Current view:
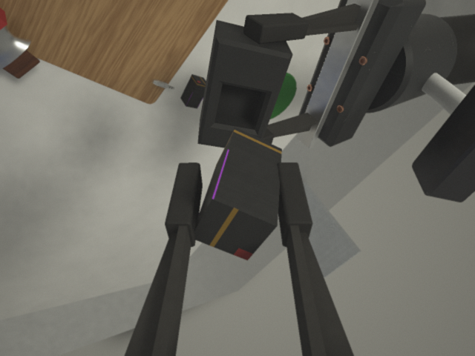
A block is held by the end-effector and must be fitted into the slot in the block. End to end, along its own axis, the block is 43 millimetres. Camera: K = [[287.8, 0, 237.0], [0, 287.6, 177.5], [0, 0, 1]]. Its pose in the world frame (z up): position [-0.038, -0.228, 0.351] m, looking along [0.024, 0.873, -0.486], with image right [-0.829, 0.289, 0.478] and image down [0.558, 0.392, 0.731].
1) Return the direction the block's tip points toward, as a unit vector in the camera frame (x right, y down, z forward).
[0.15, -0.63, 0.76]

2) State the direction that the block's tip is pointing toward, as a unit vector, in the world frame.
[-0.46, 0.46, -0.76]

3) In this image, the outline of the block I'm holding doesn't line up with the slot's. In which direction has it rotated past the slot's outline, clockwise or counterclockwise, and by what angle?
Clockwise, 10°.

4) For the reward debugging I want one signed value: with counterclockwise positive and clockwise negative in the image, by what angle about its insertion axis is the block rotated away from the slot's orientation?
-10°

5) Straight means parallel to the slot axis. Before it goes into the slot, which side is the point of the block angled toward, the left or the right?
It's angled toward the right.

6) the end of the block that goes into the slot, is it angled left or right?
right

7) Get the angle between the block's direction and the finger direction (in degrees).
9°

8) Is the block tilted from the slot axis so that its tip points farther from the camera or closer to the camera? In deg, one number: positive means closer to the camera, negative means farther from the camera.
-5

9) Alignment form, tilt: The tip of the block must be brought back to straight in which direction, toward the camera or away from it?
The tip must be brought back 5° toward the camera.

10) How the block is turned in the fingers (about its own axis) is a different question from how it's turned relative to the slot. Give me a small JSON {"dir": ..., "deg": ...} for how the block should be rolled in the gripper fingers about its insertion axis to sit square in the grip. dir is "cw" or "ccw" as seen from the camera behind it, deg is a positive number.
{"dir": "ccw", "deg": 24}

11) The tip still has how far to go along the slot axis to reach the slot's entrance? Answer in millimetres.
34.3 mm

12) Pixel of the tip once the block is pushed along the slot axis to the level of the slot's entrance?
[243, 115]

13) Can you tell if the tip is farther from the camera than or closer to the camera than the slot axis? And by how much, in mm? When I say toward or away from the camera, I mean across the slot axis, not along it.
Farther, 3.2 mm

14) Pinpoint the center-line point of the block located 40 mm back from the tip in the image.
[232, 226]

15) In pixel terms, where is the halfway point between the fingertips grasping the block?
[238, 174]

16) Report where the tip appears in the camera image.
[247, 156]

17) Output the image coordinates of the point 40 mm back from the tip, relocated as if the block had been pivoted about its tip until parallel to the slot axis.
[256, 231]

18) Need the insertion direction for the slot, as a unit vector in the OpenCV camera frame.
[-0.05, -0.68, 0.73]

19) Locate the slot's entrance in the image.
[239, 110]
